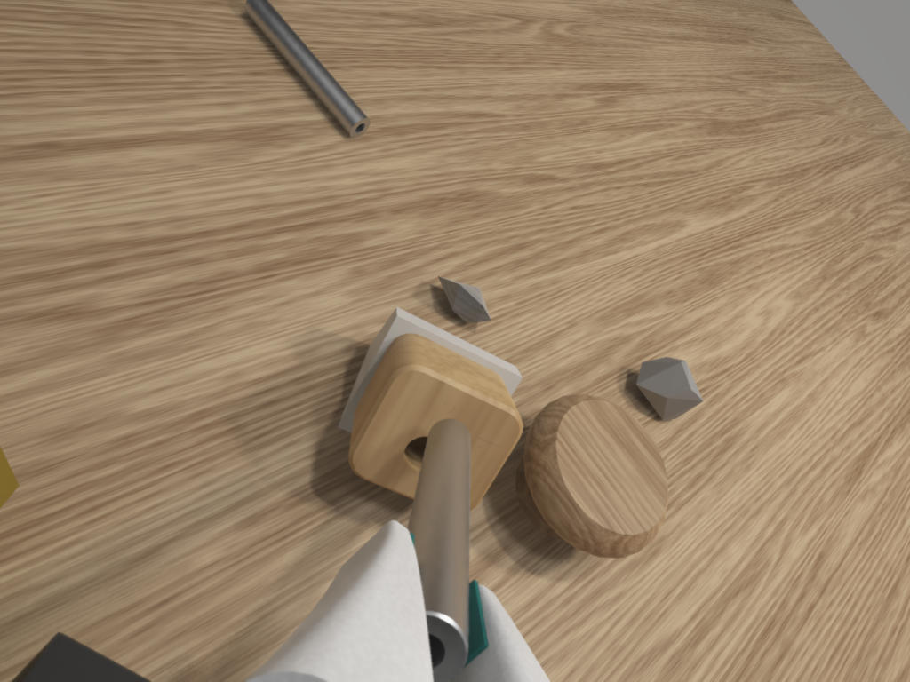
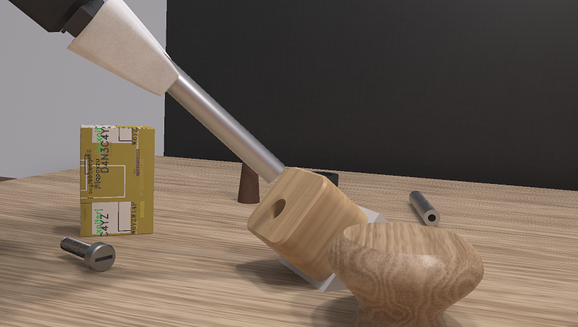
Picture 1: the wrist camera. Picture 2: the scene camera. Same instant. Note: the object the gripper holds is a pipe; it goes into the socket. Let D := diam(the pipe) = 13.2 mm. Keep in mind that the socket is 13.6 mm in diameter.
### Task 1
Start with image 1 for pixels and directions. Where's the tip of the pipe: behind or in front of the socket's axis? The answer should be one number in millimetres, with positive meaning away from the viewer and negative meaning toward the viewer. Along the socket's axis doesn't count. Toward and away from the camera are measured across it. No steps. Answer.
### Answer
-11.2
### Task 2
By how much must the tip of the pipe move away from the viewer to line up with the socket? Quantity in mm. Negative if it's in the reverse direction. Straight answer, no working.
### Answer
11.2
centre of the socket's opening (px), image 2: (276, 209)
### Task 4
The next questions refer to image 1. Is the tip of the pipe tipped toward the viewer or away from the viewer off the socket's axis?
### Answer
away
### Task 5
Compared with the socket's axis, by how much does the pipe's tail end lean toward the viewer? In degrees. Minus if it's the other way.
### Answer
8
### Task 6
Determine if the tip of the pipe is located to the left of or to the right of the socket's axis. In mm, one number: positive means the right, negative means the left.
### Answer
8.5
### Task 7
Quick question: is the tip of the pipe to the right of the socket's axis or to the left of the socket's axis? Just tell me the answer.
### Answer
right
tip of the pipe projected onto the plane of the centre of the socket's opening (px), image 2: (292, 188)
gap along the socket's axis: 12.9 mm
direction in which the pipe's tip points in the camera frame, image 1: [0.03, -0.18, 0.98]
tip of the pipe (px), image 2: (275, 174)
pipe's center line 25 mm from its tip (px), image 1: (445, 472)
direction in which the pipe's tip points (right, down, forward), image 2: [0.71, 0.66, 0.24]
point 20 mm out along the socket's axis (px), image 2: (249, 187)
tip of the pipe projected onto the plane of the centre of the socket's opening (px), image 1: (445, 420)
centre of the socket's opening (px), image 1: (424, 454)
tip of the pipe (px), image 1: (449, 439)
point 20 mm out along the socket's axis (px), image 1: (427, 488)
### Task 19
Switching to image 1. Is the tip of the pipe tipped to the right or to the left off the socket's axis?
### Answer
right
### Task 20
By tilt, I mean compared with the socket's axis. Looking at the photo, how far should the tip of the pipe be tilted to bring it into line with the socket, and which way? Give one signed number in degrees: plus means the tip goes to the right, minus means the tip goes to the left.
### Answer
-7°
